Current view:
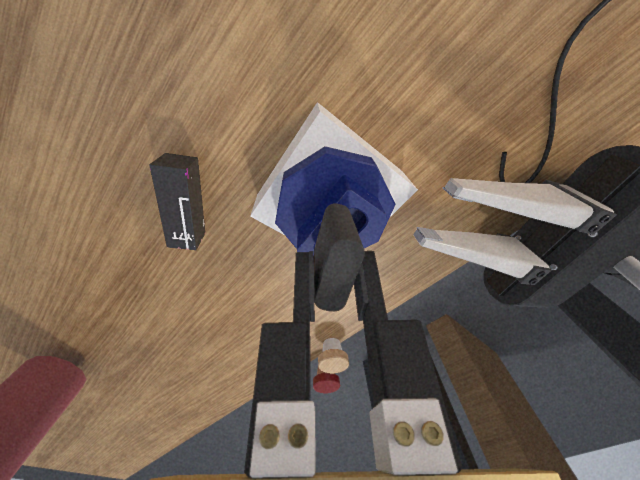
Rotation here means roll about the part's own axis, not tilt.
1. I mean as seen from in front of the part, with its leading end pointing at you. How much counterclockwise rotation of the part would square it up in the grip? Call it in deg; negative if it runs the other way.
-15
